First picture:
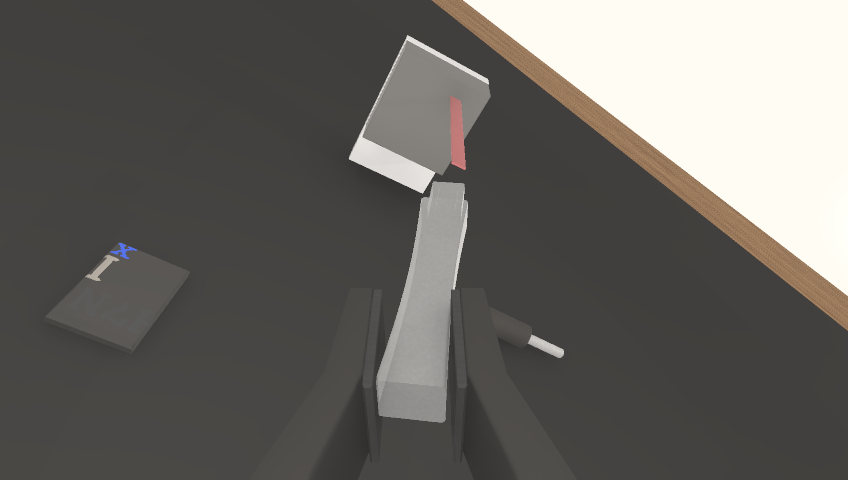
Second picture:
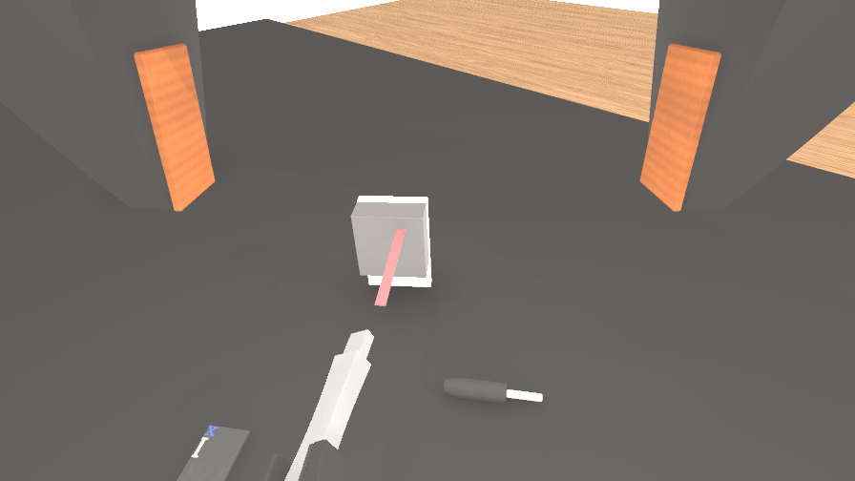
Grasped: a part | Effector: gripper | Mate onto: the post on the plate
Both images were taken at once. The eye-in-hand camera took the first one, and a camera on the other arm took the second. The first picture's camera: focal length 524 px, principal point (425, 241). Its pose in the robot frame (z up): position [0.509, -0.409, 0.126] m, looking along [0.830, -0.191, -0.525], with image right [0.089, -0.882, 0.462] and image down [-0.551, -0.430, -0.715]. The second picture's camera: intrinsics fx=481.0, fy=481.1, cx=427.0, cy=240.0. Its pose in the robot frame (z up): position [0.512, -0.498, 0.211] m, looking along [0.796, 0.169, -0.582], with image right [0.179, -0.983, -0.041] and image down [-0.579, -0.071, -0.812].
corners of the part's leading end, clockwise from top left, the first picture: (433, 180), (464, 182), (464, 197), (432, 195)
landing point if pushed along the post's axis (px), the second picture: (371, 304)
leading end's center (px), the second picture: (362, 334)
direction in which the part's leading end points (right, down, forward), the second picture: [0.19, -0.62, 0.76]

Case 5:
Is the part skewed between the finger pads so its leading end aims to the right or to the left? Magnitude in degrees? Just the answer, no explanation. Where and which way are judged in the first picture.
right, 7°
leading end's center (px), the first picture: (448, 189)

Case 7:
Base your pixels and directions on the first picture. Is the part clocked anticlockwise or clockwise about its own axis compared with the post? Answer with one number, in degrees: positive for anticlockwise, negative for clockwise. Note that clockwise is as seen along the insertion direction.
+28
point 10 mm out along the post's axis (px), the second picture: (375, 320)
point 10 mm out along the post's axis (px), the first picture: (459, 180)
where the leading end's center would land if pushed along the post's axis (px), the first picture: (448, 160)
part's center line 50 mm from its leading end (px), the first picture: (428, 299)
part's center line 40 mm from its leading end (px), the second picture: (331, 417)

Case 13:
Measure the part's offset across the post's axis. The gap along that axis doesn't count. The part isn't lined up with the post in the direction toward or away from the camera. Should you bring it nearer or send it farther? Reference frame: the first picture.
Farther

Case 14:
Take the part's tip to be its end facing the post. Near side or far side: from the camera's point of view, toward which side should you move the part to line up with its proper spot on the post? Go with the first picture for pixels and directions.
Far side
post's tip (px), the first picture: (458, 165)
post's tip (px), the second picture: (380, 305)

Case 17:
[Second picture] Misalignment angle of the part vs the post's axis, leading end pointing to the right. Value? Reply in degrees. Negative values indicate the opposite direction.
+4
